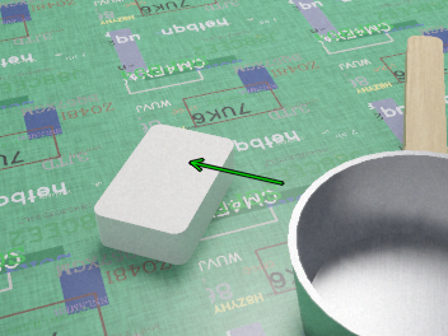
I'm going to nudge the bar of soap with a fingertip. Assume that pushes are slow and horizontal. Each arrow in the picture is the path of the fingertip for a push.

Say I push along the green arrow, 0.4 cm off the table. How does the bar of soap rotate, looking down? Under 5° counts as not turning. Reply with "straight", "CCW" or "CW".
CCW
